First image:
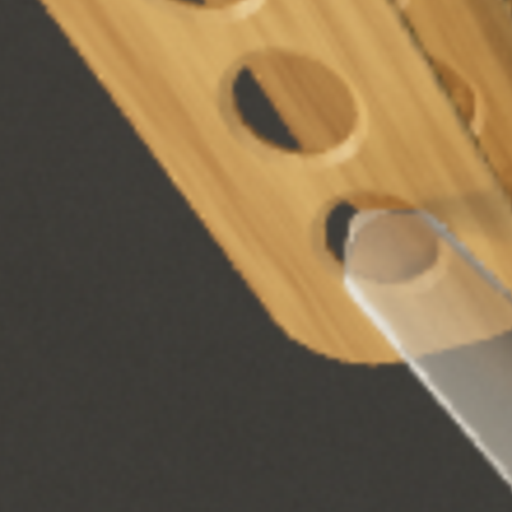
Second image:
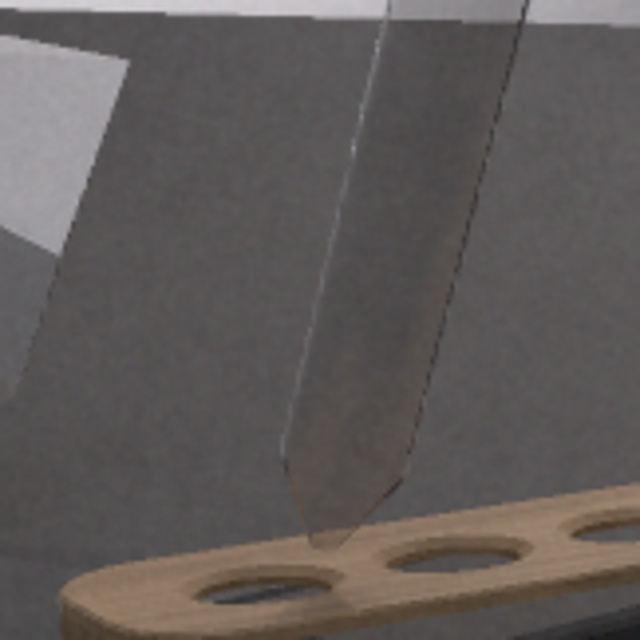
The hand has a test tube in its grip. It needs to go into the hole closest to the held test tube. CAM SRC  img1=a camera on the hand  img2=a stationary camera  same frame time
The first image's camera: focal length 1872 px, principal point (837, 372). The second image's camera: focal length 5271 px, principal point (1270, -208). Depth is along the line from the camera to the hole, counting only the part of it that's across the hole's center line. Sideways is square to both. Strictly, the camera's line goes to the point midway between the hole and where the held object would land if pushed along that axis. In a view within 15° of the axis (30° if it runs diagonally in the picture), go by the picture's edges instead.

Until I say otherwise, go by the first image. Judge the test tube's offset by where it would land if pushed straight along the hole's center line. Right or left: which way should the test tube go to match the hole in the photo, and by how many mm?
Right, 2.4 mm
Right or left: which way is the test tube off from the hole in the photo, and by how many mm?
Left, 2.4 mm
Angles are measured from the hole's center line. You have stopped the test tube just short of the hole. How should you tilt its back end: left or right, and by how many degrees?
Left, 25°
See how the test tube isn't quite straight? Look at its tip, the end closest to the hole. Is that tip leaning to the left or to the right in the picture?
Left
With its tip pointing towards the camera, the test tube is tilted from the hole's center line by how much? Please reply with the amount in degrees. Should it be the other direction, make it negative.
-24
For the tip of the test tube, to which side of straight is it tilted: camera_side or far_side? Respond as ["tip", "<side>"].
["tip", "far_side"]
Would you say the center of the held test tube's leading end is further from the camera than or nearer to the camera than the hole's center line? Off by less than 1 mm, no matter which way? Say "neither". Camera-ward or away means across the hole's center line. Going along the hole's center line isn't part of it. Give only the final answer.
Nearer
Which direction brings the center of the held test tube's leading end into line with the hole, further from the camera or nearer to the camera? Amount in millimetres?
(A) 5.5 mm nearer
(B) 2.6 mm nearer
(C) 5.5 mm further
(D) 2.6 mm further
C
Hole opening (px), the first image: (380, 244)
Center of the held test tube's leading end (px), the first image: (364, 223)
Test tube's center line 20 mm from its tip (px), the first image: (432, 297)
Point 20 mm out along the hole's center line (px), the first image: (345, 366)
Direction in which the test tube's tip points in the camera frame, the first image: [-0.53, -0.43, 0.73]
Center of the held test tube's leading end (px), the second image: (324, 540)
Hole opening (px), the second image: (261, 584)
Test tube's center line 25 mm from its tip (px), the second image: (372, 347)
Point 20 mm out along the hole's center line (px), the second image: (251, 375)
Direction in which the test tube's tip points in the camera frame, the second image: [-0.28, 0.79, 0.55]
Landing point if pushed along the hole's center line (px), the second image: (326, 578)
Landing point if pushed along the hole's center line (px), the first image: (370, 202)
